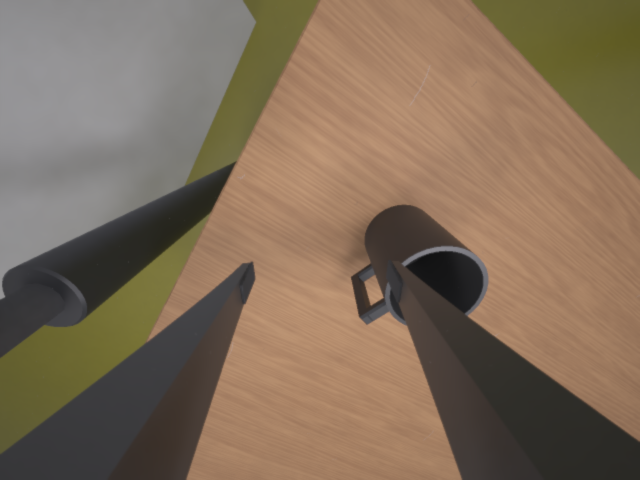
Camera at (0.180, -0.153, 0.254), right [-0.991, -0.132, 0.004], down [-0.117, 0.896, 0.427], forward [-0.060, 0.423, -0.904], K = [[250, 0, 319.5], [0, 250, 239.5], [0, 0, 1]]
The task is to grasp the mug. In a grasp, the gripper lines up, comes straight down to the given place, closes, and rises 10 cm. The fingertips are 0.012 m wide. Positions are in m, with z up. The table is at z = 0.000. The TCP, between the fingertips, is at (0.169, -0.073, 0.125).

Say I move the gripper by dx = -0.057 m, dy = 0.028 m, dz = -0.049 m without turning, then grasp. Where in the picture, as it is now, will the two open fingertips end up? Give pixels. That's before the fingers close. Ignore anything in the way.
(335, 274) and (430, 272)

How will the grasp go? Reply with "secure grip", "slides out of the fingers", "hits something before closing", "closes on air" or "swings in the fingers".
secure grip

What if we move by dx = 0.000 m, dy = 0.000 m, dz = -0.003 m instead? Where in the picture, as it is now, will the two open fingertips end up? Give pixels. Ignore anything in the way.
(255, 267) and (385, 266)

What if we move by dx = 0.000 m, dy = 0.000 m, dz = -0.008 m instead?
(257, 263) and (383, 261)
